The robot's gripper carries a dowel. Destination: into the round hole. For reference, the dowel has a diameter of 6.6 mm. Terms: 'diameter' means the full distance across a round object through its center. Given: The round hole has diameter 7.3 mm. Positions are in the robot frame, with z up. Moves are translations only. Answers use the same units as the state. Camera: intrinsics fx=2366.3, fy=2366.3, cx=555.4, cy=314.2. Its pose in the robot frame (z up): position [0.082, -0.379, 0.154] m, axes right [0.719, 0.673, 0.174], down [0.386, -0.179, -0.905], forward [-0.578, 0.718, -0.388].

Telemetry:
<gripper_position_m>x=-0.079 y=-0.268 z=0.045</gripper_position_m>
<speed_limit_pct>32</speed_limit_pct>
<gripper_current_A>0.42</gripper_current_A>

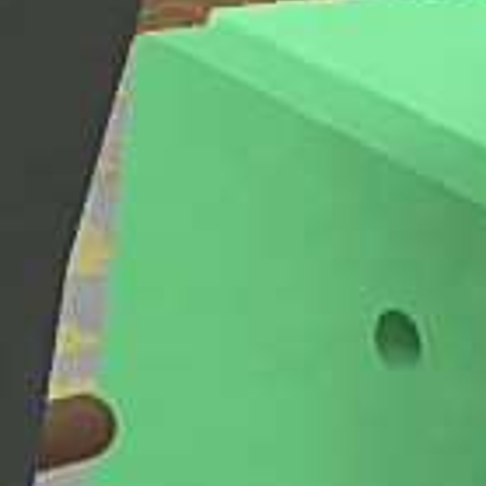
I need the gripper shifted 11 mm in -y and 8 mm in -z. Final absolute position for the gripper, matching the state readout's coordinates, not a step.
x=-0.079 y=-0.279 z=0.037
